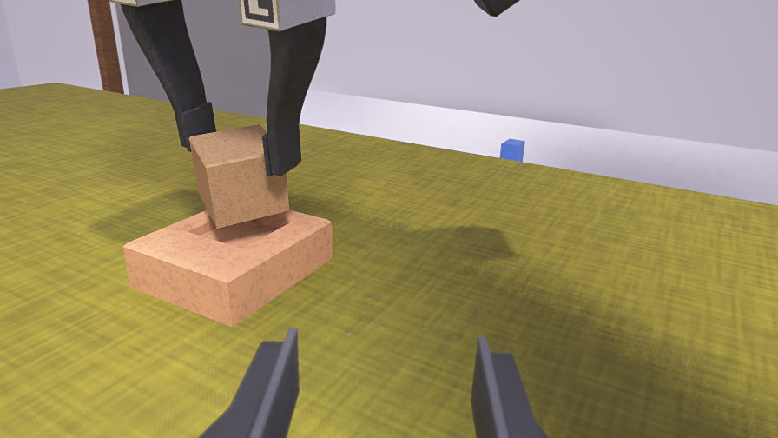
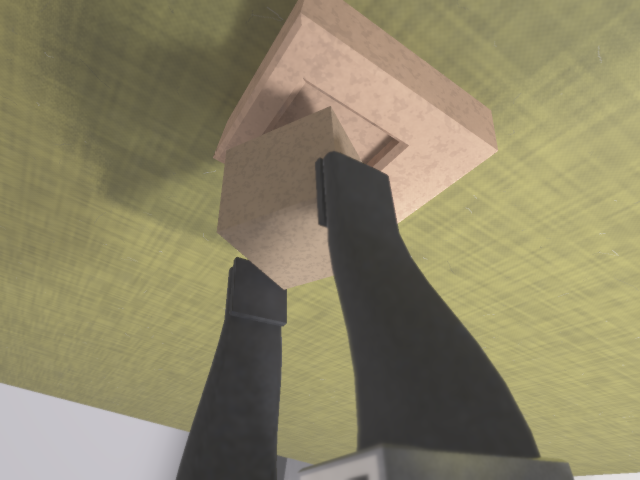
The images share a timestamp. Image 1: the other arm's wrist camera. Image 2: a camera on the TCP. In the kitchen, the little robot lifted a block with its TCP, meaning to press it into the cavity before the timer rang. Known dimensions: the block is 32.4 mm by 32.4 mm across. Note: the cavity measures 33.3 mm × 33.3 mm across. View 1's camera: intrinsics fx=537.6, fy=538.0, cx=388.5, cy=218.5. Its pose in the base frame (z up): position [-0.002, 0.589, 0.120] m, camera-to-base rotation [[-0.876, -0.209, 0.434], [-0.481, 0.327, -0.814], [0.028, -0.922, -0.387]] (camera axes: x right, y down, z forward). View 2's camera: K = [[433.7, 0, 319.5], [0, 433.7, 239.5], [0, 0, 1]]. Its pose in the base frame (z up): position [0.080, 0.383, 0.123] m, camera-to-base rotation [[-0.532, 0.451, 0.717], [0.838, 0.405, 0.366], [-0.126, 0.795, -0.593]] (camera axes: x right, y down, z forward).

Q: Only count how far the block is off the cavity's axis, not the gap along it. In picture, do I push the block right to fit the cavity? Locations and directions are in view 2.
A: Yes
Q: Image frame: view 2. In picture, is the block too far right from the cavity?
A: No
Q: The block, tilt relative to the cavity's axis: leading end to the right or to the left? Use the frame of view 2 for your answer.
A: left
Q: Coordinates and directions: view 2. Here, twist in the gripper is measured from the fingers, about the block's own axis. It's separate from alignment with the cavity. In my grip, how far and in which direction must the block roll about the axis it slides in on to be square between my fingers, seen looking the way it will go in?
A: 32° counterclockwise
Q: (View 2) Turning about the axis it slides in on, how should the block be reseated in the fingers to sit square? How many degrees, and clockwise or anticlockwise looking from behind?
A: 32 degrees anticlockwise
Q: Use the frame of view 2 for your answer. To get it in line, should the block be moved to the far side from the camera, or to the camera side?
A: To the far side from the camera, 0.9 mm.
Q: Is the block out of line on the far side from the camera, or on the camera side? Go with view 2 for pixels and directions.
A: On the camera side, 0.9 mm.
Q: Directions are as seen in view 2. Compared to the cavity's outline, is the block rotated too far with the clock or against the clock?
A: with
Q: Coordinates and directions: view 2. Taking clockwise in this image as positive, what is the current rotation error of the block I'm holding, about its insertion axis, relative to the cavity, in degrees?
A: +32°
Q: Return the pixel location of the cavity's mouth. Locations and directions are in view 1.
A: [239, 223]
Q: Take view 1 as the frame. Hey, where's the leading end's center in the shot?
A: [243, 203]
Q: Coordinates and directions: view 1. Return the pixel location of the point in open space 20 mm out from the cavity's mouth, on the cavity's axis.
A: [235, 182]
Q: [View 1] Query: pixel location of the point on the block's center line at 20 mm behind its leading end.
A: [238, 164]
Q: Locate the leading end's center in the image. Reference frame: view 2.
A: [303, 165]
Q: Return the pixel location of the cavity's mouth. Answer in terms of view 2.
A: [323, 152]
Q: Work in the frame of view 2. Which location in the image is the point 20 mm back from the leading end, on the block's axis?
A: [305, 217]
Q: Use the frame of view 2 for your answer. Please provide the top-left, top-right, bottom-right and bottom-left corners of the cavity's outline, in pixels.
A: [304, 86], [399, 146], [337, 203], [252, 158]
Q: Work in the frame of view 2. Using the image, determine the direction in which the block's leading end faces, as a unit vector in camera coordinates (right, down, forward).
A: [-0.04, -0.81, 0.58]
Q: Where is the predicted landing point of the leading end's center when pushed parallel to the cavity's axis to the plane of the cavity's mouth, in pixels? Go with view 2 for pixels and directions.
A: [307, 147]
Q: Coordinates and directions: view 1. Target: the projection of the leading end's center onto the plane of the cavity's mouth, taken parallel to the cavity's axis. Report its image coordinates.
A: [245, 219]
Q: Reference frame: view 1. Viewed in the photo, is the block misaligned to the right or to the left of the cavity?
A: Right
